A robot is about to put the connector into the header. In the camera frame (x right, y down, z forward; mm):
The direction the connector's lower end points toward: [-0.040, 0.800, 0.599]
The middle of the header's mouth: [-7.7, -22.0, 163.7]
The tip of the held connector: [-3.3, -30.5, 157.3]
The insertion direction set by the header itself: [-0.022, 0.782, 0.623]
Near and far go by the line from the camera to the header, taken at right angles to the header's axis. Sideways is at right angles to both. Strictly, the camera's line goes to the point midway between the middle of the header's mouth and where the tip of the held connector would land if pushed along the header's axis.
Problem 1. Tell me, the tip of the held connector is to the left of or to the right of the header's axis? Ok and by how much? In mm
4.2 mm right
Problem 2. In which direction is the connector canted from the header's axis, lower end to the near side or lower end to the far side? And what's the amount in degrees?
2° to the near side
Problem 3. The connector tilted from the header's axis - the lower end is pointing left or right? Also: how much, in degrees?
1° left
